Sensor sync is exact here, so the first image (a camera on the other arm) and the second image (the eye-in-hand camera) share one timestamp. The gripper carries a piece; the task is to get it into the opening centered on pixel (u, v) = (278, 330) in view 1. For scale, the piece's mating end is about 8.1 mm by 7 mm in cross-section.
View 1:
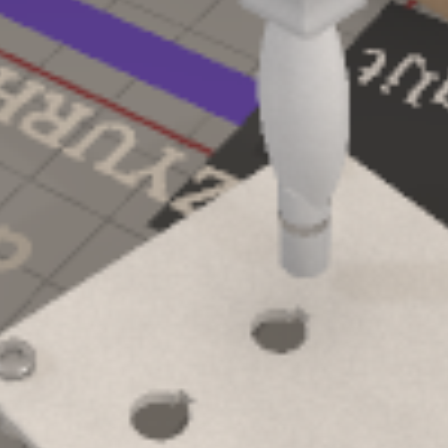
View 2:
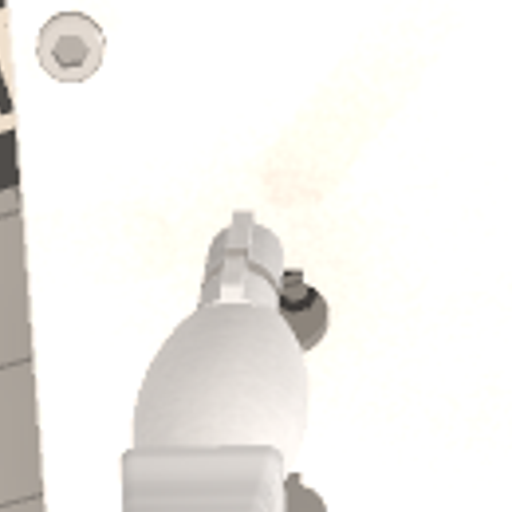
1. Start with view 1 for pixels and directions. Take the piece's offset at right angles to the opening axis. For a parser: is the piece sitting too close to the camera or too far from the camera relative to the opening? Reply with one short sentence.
It is too far from the camera.
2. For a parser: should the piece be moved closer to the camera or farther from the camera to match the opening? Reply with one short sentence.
It should be moved closer to the camera.
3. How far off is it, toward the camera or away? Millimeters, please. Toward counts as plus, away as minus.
-9 mm
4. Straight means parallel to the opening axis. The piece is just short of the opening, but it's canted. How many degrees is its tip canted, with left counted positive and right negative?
-5°
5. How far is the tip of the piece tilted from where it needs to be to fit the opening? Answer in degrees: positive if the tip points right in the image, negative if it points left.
+5°
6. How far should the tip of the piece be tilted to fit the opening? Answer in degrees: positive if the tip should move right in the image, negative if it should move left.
-5°
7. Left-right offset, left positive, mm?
-3 mm
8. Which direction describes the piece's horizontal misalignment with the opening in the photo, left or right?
Right
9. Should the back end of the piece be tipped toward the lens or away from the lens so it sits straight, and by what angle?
Toward the lens, 2°
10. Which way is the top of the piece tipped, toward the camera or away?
away
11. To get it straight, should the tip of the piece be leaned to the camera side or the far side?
Lean it 2° to the far side.
